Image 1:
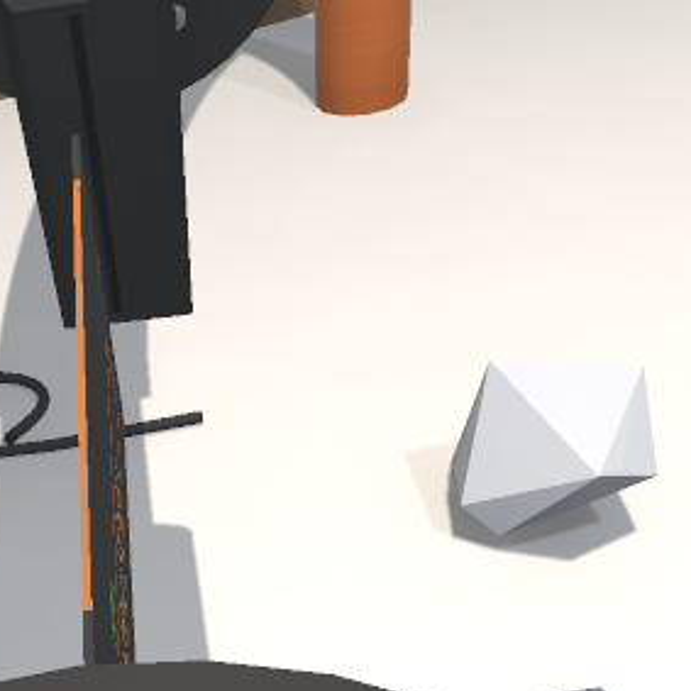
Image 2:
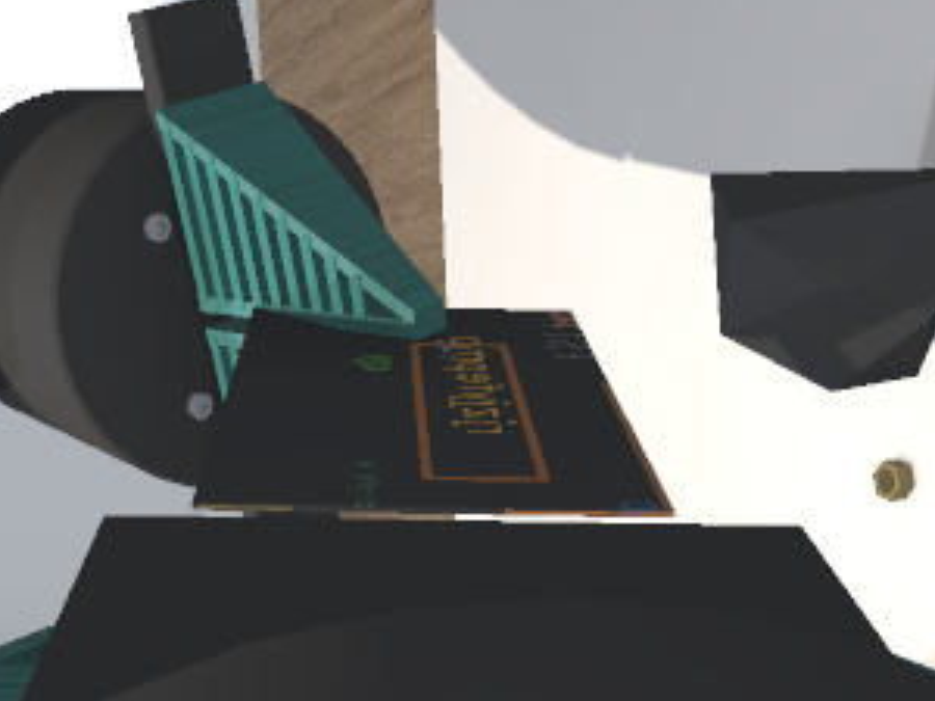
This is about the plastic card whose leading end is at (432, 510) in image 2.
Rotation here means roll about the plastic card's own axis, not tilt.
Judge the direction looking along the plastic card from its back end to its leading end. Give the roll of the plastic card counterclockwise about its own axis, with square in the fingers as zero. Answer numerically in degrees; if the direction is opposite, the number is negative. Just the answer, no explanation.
10
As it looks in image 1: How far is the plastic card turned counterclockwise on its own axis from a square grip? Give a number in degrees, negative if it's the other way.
10
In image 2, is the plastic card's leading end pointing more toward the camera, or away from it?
toward
